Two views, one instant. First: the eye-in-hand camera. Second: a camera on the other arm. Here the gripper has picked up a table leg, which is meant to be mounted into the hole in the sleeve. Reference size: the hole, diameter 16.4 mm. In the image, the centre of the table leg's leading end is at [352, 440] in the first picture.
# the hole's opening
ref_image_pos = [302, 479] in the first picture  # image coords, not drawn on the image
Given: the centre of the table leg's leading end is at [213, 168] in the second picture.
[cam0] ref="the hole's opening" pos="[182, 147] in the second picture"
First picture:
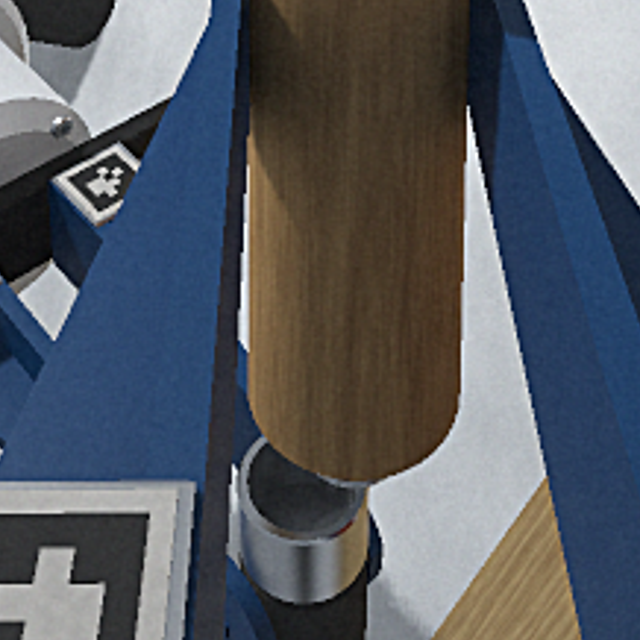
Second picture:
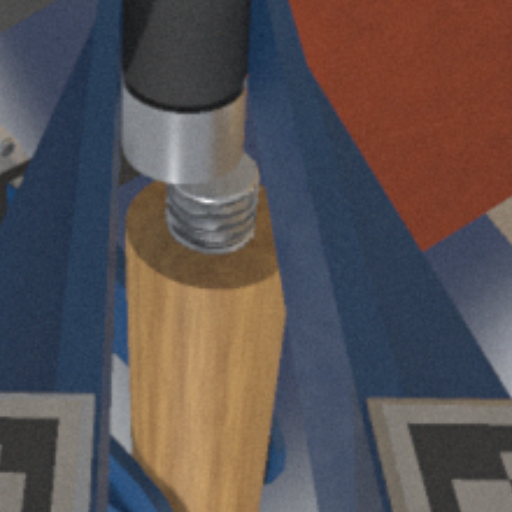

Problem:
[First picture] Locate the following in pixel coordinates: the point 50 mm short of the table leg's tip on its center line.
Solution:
[356, 170]
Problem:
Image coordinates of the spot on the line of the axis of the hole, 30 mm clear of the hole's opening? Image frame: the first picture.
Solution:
[300, 328]
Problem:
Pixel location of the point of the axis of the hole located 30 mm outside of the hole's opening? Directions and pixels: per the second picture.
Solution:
[179, 292]
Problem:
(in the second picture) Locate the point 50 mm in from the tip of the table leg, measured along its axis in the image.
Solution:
[201, 385]
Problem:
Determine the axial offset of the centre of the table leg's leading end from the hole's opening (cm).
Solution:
0.76 cm
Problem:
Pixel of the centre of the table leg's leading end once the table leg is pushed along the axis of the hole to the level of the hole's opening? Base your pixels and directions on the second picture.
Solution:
[214, 130]
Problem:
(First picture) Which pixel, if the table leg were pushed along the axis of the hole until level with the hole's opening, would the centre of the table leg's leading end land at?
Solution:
[352, 476]
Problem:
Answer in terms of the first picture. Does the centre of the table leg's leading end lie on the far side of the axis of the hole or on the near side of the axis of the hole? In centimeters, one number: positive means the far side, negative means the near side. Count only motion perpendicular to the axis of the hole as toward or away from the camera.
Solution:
0.05
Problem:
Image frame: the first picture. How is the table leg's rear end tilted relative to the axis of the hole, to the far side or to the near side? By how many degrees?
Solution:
Near side, 1°
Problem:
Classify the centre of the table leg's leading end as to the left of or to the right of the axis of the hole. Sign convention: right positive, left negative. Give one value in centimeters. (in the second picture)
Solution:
0.52
